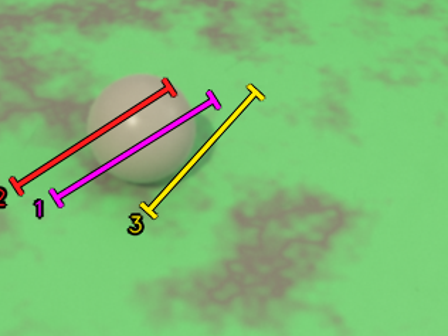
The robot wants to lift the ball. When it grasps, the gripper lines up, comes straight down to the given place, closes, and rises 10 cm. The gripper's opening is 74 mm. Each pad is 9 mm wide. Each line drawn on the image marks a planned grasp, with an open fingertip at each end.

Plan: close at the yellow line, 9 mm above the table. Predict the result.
A finger catches its edge, and pushes it aside.
